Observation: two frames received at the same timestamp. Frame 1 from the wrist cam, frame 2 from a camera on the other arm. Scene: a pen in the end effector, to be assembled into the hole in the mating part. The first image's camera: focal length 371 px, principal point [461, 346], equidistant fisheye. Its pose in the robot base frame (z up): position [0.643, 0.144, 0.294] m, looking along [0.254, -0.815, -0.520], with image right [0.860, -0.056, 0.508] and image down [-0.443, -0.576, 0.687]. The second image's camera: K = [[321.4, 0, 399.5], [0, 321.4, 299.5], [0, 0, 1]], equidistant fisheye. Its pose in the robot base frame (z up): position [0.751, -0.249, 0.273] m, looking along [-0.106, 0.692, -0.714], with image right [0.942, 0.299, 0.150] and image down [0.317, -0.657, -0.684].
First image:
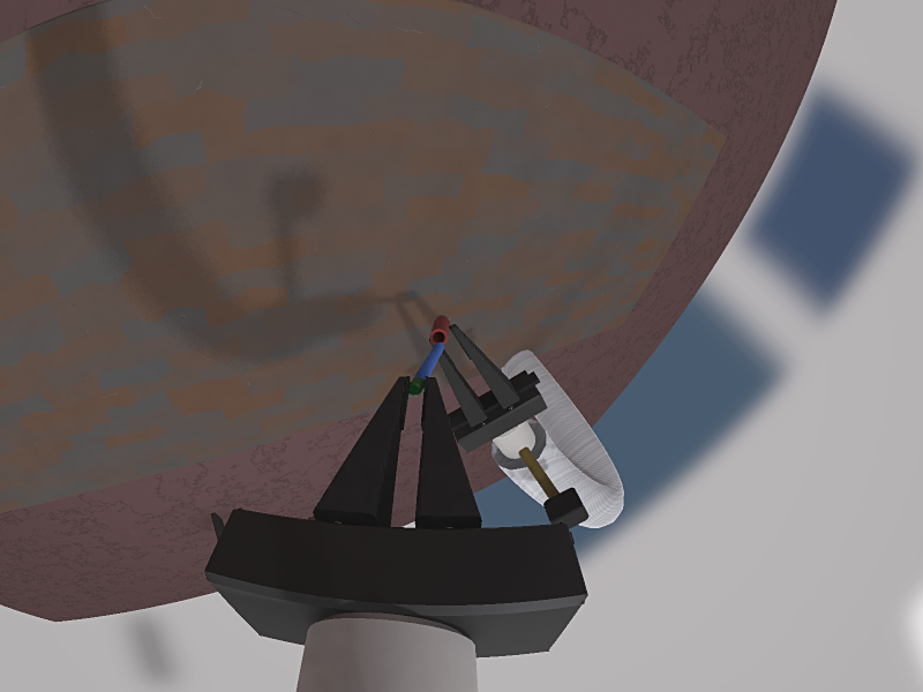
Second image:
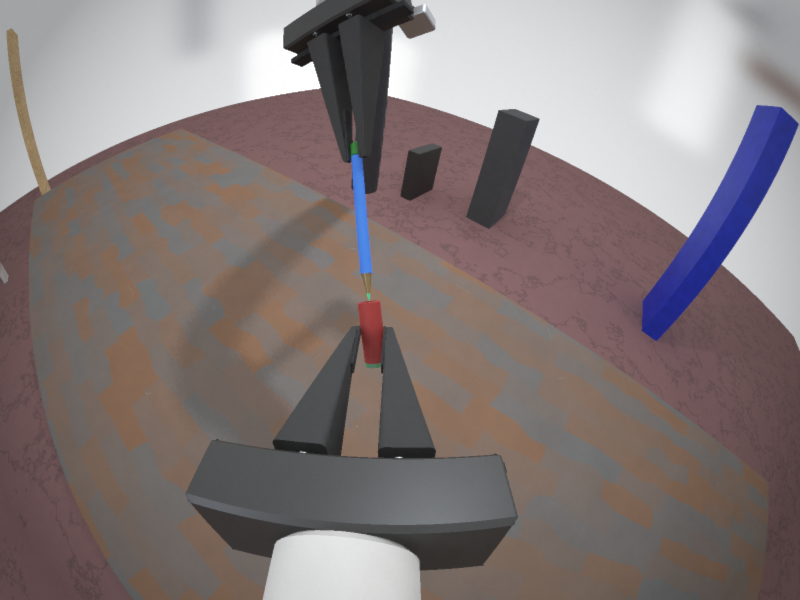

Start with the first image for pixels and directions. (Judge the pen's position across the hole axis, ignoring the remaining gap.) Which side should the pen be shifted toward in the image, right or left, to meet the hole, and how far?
Left, 4 mm
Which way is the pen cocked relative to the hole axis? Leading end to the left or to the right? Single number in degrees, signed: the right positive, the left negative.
5
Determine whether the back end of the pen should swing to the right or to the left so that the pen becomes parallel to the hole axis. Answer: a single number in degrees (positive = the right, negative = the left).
5
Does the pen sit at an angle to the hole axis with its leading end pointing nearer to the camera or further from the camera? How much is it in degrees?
further, 5°
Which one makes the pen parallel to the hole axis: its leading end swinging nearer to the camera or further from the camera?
nearer
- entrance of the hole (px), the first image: [438, 337]
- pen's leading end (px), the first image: [442, 342]
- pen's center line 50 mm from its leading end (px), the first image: [433, 357]
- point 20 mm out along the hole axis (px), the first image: [436, 345]
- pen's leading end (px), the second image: [369, 300]
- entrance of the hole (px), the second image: [368, 301]
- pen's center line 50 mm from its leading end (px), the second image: [362, 227]
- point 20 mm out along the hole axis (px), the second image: [365, 272]
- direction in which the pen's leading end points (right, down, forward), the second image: [0.11, 0.99, -0.06]
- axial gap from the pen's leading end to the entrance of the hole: 1 mm
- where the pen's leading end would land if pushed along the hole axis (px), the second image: [369, 302]
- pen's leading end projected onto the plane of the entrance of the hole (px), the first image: [442, 341]
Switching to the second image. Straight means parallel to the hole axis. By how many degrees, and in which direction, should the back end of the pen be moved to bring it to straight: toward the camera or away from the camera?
7°, toward the camera
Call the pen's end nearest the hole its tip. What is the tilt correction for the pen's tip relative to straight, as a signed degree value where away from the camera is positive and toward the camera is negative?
+7°
